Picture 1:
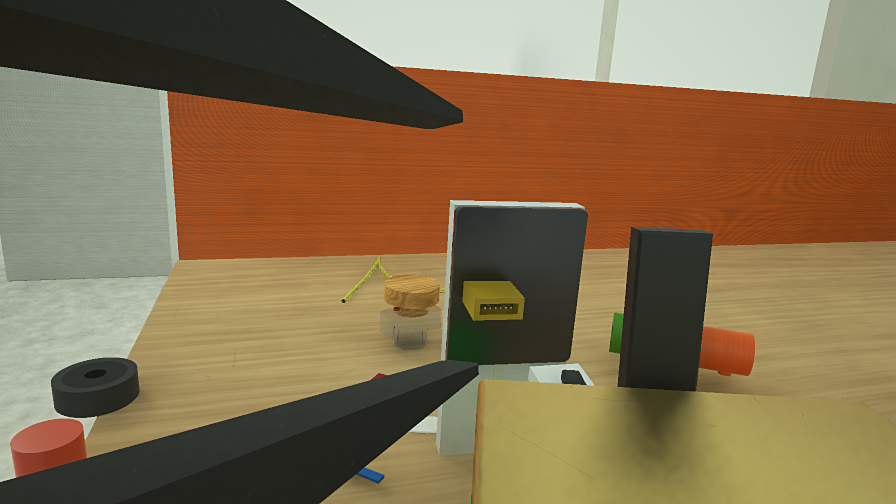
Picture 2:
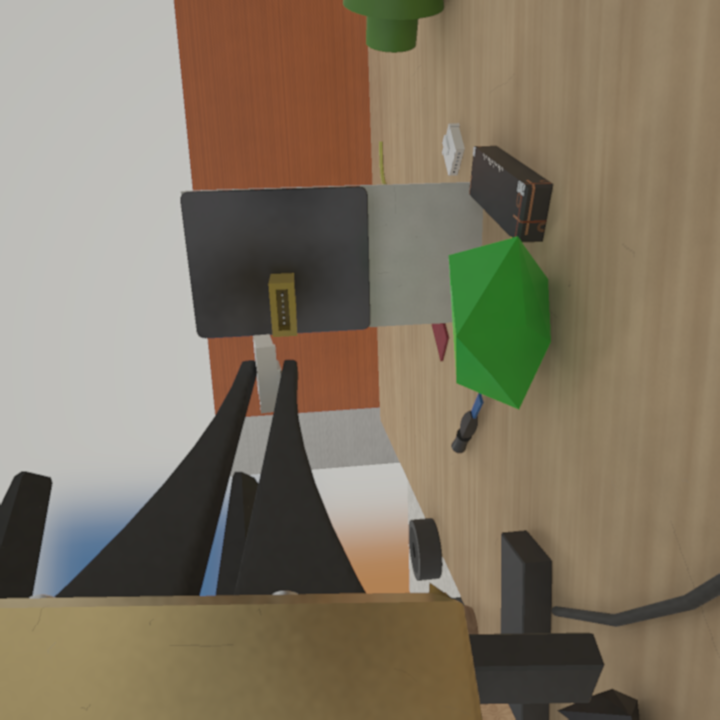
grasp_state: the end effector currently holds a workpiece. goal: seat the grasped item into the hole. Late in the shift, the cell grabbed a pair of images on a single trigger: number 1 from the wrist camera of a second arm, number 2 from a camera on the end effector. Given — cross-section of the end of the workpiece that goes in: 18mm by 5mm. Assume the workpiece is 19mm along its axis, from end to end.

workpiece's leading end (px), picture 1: [552, 370]
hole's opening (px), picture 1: [499, 309]
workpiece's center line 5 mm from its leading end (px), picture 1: [558, 379]
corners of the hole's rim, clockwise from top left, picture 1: [480, 304], [518, 303], [517, 314], [479, 314]
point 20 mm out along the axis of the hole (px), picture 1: [511, 326]
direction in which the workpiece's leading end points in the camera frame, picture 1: [-0.23, -0.39, 0.89]
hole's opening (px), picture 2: [283, 310]
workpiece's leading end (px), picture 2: [263, 362]
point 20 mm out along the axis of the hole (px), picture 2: [282, 321]
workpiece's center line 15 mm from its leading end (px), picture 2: [267, 376]
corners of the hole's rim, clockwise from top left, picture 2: [275, 289], [287, 289], [290, 330], [278, 330]
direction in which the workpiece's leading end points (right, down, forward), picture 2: [-0.23, -0.26, 0.94]
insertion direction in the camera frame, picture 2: [-0.11, -0.31, 0.94]
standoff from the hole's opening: 69.9 mm
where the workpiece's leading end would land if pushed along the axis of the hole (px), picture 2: [271, 311]
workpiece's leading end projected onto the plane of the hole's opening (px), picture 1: [499, 299]
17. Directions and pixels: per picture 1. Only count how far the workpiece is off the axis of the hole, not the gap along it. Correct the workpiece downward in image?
Yes
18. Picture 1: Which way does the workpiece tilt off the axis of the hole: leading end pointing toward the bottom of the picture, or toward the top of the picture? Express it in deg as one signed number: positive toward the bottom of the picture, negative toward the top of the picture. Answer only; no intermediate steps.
-7
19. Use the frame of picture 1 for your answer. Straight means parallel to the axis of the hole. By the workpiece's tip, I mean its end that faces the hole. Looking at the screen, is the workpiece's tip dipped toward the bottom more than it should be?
No
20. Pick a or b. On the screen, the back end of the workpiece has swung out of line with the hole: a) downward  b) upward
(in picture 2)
b
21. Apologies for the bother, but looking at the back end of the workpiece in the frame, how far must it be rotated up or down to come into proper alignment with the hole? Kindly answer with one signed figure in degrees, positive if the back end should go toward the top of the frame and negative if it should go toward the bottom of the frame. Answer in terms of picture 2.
-3°
